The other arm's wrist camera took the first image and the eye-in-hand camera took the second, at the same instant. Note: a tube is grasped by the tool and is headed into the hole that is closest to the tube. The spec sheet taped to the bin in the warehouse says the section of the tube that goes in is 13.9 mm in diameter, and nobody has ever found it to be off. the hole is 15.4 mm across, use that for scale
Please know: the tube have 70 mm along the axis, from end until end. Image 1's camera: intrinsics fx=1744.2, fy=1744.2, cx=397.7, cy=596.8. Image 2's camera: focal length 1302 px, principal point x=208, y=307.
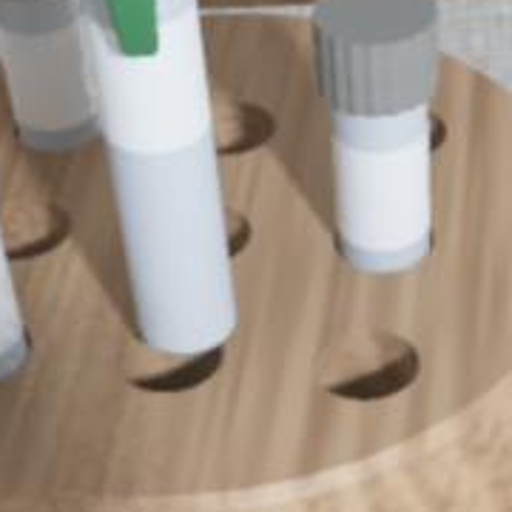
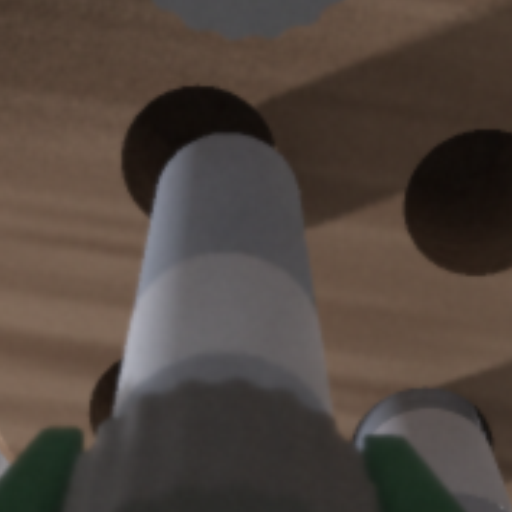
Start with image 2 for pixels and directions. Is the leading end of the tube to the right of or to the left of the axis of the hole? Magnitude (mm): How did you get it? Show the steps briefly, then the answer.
Leading end at x=227, y=199, hole at x=199, y=162
Gap along the axis ≈ 3.1 mm
Pushed straight in, it lands at x=228, y=190
Its miss has a component of 30.5 px to the right
Scale that way ≈ 10.08 px/mm
Offset = 30.5 / 10.08 = 3.0 mm
So: 3.0 mm right

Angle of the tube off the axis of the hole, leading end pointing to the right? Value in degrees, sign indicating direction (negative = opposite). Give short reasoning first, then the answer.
Leading end at x=227, y=199
50 mm back along its center line: x=222, y=444
If it were straight, that would be at x=222, y=444
The difference has a component of 0.0 px to the right
At about 16.16 px/mm, that's 0.0 / 16.16 = 0.0 mm
Its tail end leans asin(0.0 / 50) = 0° that way
So: 0

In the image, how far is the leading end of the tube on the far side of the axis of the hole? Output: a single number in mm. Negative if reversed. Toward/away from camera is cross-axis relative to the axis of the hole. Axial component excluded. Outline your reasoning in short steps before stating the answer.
Image 2: leading end at x=227, y=199, hole at x=199, y=162
Image 1: leading end at x=188, y=325, hole at x=170, y=356
Let g be the gap along the axis, d the offset away from image 2's camera, and s the offset to the right in image 2
s ≈ 3.0 mm
In image 2 it looks 3.3 mm out along the axis: 0.28 g + 0.96 d - 0.04 s = 3.3
In image 1 it looks 4.0 mm out along the axis: 0.76 g - 0.12 d + 0.64 s = 4.0
Solving: g = 3.2 mm, d = 2.6 mm
So: 2.6
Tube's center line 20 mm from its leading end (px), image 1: x=170, y=212
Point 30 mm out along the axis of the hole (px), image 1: x=141, y=184
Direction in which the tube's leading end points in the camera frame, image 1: [0.03, 0.65, 0.76]
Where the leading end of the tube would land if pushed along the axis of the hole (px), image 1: x=190, y=342

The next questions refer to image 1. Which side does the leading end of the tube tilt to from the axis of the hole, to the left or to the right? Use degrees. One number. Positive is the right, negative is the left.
0

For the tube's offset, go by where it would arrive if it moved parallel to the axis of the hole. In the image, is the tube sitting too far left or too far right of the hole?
Right
